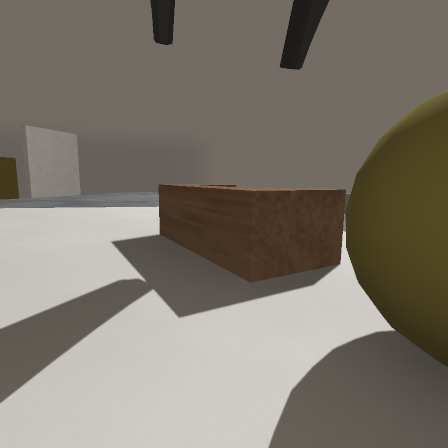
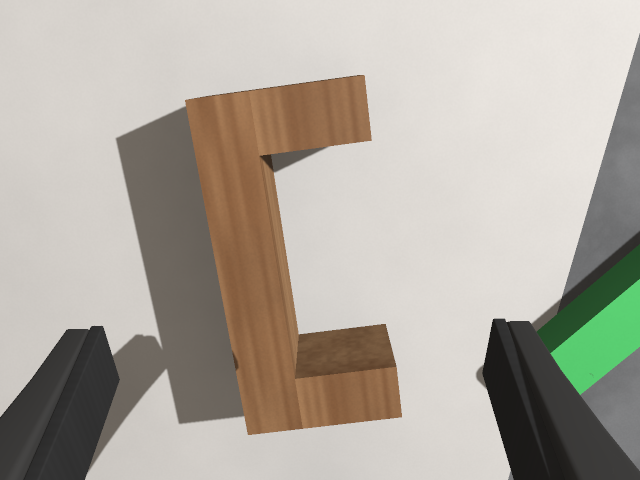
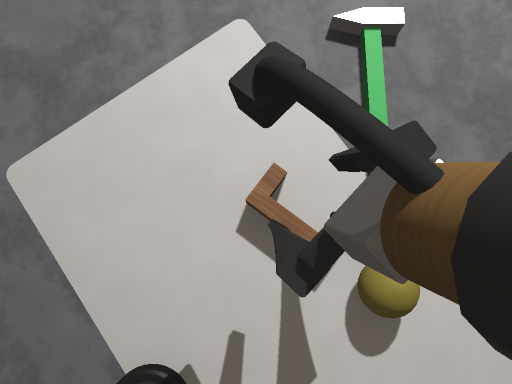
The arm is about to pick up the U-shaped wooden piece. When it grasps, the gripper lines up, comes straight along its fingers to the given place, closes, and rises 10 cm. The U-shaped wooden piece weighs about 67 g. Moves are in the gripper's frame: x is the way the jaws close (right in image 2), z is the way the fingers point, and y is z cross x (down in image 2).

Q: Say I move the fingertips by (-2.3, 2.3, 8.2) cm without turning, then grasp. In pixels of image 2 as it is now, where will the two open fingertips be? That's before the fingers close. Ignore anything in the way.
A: (126, 218) and (346, 214)

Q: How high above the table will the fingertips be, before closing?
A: 2.1 cm

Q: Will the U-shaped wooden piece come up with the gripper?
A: Yes
